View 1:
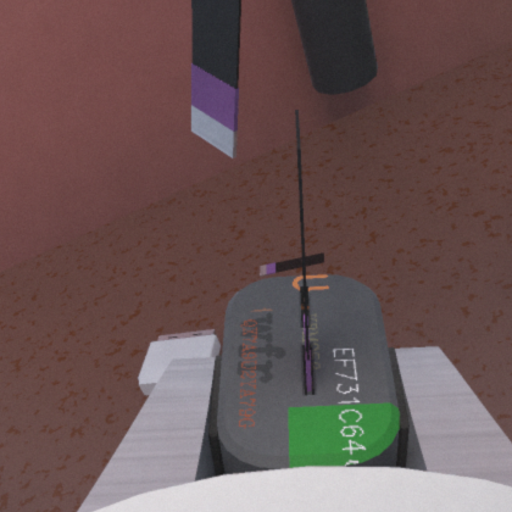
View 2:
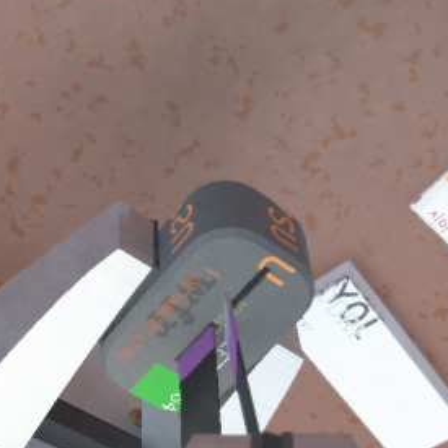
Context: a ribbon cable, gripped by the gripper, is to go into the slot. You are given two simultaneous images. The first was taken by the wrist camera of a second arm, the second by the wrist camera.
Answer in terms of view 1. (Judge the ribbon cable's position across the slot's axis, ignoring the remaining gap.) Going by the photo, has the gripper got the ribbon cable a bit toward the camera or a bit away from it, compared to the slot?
A bit away from the camera, 8.2 mm.
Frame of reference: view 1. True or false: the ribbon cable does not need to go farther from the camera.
True
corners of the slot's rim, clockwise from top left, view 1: x=299, y=285, x=308, y=284, x=310, y=326, x=301, y=326
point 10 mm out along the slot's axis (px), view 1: x=302, y=253
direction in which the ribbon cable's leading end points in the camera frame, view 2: [-0.17, -0.75, 0.64]
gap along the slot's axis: 24.7 mm
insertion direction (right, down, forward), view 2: [-0.07, -0.70, 0.71]
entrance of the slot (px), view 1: x=305, y=305
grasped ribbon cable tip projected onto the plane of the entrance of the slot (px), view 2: x=218, y=222
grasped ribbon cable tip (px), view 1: x=213, y=143
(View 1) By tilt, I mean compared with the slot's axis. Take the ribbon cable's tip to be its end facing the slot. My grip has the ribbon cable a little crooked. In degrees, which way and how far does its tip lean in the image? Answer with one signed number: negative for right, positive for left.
8°
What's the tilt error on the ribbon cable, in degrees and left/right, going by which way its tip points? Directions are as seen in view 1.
8° left
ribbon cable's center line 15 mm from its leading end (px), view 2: x=244, y=394
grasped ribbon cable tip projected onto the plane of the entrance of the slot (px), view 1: x=230, y=280
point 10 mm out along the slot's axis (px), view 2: x=252, y=326
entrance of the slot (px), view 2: x=247, y=289
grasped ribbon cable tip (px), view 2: x=226, y=317
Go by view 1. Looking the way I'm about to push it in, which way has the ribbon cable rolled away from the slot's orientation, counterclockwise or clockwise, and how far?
Counterclockwise, 40°.
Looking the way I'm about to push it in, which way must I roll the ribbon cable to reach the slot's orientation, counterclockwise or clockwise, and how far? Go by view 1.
Clockwise, 40°.
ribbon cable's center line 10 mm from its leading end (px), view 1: x=214, y=75
